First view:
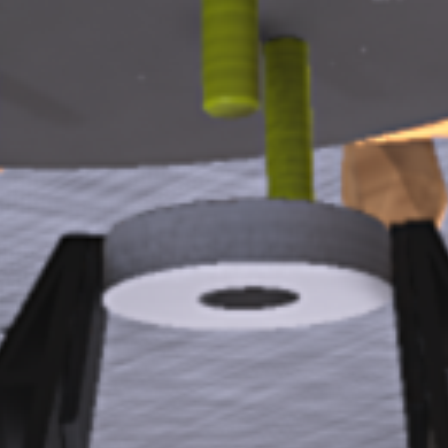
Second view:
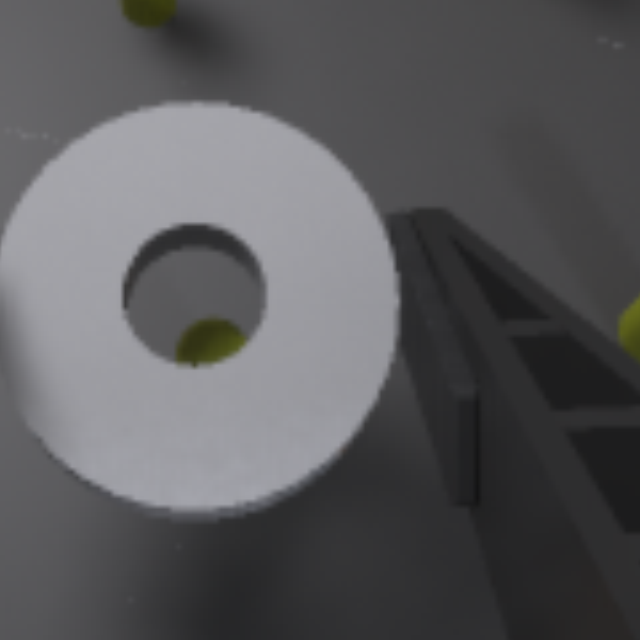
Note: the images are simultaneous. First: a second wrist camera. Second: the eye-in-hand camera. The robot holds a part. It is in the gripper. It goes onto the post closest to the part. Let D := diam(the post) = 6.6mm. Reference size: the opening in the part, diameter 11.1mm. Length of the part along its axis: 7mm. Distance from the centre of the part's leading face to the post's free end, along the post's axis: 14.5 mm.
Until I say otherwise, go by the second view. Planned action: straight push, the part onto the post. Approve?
Yes. It's lined up and straight, so guide it straight on.
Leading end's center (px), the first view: (247, 237)
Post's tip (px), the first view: (231, 110)
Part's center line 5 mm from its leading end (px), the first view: (248, 283)
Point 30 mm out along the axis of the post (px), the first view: (237, 384)
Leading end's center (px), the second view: (195, 314)
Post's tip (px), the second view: (212, 353)
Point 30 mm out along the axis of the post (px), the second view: (213, 260)
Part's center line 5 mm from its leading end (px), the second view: (194, 298)
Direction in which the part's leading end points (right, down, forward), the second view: [0.00, 0.46, 0.89]
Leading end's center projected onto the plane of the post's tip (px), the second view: (196, 354)
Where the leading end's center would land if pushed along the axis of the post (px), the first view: (244, 110)
